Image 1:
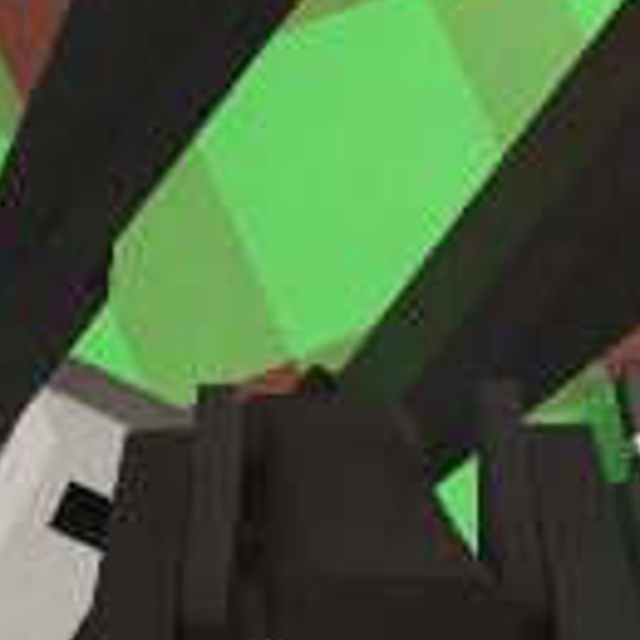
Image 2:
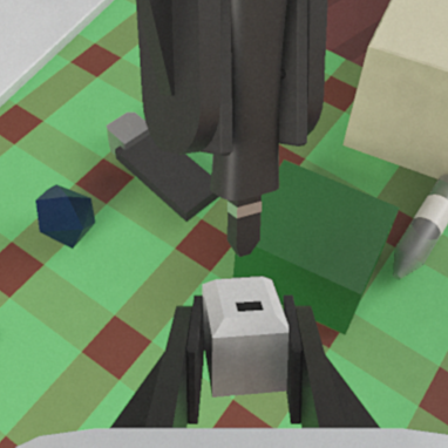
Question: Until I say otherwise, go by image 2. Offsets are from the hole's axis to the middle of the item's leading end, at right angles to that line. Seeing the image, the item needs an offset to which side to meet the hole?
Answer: The right
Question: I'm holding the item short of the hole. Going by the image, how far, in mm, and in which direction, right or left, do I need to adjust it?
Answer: 1 mm, right
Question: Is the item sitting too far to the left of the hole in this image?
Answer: Yes
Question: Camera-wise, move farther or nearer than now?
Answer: Farther
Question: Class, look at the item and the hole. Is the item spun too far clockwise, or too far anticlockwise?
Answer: anticlockwise
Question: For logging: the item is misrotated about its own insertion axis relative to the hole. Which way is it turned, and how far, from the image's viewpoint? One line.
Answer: counterclockwise 25 degrees
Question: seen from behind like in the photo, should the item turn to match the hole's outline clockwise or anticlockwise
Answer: clockwise
